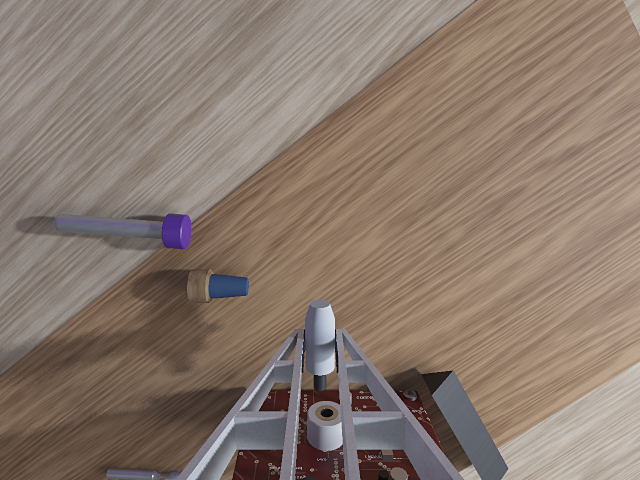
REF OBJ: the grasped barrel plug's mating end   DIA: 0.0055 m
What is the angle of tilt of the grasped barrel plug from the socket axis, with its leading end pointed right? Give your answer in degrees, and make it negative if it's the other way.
+1
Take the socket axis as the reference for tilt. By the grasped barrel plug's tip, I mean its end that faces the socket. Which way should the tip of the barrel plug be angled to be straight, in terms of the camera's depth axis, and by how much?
Toward the camera, 2°
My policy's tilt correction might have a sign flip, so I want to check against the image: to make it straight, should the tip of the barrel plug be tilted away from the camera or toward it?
The tip should be tilted toward the camera.
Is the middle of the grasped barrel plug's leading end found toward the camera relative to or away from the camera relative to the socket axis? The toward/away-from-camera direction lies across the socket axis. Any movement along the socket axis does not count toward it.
away
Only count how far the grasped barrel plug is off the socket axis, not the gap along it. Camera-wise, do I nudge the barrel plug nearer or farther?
nearer
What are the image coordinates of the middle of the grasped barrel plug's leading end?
(320, 388)
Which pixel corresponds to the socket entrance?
(326, 412)
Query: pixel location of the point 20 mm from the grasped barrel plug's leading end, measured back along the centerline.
(320, 347)
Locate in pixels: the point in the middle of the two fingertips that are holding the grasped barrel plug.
(319, 333)
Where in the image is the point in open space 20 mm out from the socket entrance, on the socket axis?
(328, 372)
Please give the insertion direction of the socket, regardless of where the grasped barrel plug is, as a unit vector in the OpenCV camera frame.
[-0.03, 0.97, 0.25]
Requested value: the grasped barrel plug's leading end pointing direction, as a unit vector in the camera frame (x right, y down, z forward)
[0.00, 0.96, 0.27]
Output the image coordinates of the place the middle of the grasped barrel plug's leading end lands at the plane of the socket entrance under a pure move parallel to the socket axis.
(319, 410)
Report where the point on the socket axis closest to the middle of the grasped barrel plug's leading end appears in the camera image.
(327, 390)
